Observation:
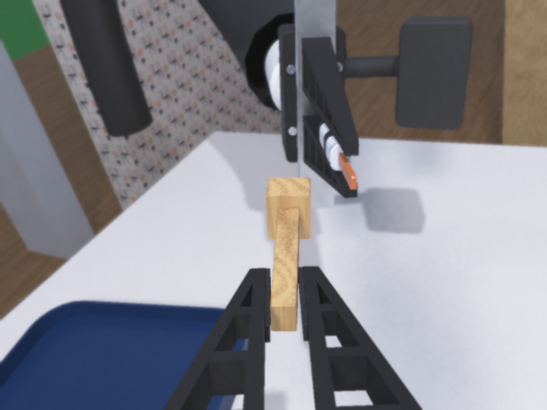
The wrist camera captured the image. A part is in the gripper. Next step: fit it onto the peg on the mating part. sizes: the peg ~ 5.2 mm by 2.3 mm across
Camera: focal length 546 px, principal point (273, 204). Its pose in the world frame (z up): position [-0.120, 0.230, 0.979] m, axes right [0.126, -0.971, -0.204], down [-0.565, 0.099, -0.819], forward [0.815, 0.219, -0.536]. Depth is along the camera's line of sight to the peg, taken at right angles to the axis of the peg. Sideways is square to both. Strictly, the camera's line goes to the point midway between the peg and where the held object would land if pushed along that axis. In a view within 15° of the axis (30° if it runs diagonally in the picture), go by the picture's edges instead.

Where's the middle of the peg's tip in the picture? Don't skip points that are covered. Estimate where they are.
(354, 183)

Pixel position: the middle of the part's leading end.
(289, 198)

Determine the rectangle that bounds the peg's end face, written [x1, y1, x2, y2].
[352, 178, 355, 189]

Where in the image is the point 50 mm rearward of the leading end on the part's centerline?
(284, 304)

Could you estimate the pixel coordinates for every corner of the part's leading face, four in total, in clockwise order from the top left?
(268, 177), (310, 176), (310, 218), (270, 218)

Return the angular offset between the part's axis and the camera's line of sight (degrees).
34 deg

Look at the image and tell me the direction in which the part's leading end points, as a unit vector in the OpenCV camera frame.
[0.05, -0.56, 0.83]

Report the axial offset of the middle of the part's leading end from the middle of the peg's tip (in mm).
11.1 mm

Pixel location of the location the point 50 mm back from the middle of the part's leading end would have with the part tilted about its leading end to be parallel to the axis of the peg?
(308, 281)

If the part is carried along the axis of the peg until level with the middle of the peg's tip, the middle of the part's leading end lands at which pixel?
(286, 185)

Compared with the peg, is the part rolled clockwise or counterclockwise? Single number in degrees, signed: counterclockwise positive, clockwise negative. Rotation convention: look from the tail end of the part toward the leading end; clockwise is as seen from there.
0

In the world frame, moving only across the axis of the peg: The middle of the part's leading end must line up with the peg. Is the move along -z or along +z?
-z

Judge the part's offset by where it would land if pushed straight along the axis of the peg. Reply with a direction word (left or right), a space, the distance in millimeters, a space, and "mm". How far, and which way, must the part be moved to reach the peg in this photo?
right 22.5 mm

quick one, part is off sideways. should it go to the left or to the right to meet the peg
to the right

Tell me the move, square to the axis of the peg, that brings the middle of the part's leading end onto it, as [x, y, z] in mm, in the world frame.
[4.6, -23.0, -5.2]

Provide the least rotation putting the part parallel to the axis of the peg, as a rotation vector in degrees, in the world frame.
[-1, 7, 9]

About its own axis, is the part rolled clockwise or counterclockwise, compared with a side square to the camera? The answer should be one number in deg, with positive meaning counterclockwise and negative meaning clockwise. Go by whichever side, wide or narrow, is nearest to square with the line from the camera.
4

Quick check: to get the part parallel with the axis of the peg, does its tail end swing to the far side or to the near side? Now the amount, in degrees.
Near side, 6 deg

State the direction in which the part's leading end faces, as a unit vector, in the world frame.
[1.00, 0.07, 0.01]

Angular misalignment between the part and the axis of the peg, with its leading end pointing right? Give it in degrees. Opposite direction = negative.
9

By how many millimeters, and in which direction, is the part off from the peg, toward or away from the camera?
8.4 mm toward the camera

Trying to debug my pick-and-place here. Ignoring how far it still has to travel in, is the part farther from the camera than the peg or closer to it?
Closer
